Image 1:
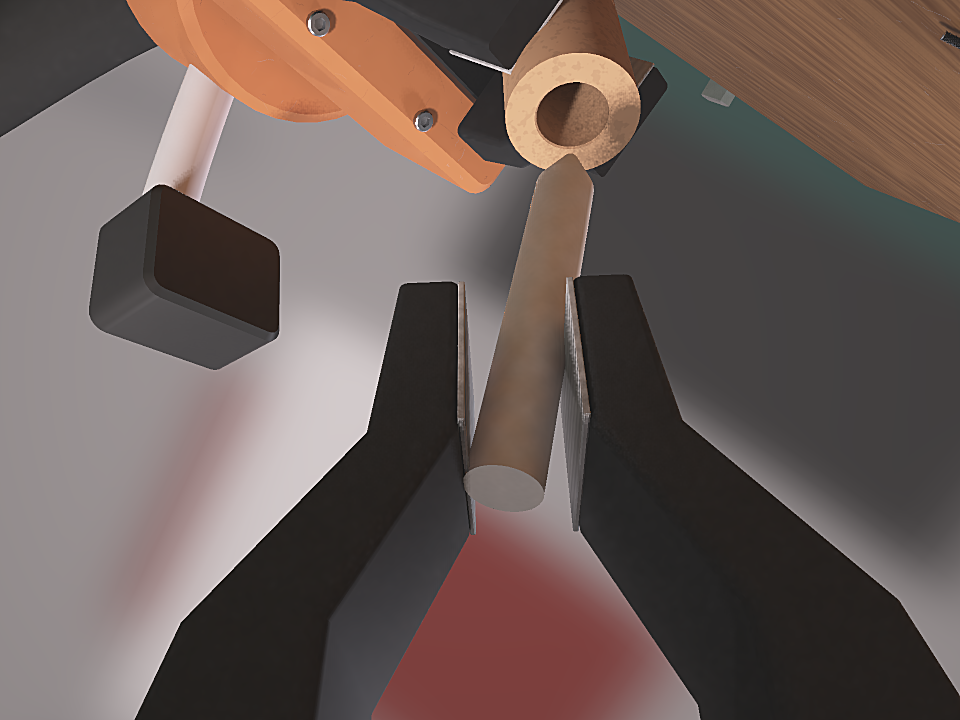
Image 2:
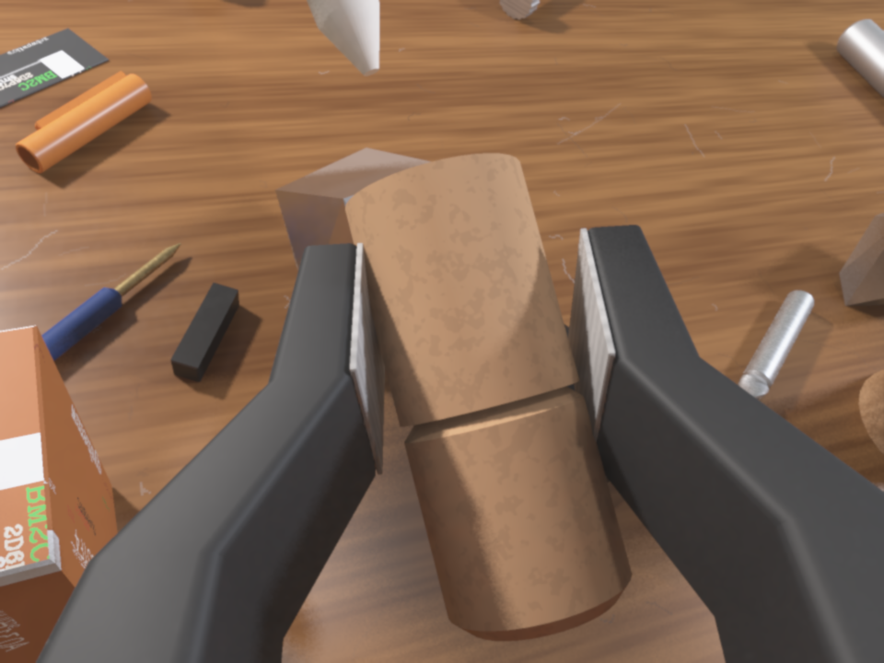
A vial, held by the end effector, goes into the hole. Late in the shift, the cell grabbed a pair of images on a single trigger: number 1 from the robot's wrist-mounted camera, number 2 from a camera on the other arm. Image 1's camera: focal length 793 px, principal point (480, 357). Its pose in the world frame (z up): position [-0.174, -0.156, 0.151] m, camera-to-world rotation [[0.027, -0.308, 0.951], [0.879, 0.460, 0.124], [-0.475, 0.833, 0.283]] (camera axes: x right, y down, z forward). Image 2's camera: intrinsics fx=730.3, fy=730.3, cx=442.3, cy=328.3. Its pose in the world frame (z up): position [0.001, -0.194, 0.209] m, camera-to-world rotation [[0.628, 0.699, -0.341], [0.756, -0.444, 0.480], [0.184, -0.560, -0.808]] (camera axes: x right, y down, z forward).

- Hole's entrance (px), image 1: (572, 116)
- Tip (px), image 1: (570, 159)
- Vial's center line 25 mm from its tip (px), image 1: (547, 274)
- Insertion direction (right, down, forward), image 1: [-0.01, -0.75, 0.66]
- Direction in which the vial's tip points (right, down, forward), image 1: [0.19, -0.73, 0.66]
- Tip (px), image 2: (371, 72)
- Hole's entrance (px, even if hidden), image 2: (433, 189)
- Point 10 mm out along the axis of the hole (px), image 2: (412, 110)
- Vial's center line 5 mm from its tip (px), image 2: (355, 32)
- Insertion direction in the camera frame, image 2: [0.25, 0.97, -0.07]
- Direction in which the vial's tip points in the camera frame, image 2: [0.38, 0.92, 0.08]
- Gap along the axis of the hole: 16 mm
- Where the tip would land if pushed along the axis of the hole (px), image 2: (403, 197)
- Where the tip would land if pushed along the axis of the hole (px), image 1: (561, 99)
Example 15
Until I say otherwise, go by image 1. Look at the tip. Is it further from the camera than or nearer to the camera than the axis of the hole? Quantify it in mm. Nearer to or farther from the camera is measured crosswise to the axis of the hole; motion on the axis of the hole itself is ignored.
3 mm nearer
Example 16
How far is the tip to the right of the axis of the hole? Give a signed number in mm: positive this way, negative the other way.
-1
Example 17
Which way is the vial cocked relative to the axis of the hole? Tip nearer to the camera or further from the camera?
Further
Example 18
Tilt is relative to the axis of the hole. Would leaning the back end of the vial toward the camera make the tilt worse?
Yes
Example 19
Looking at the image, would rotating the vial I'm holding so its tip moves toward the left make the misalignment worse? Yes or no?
No
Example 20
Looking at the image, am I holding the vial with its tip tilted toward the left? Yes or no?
No
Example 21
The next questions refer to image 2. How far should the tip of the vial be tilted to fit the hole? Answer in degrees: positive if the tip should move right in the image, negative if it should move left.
-7°
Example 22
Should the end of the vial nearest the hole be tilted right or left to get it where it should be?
left
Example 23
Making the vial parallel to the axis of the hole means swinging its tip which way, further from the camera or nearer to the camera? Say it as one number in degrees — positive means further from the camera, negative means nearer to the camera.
-9
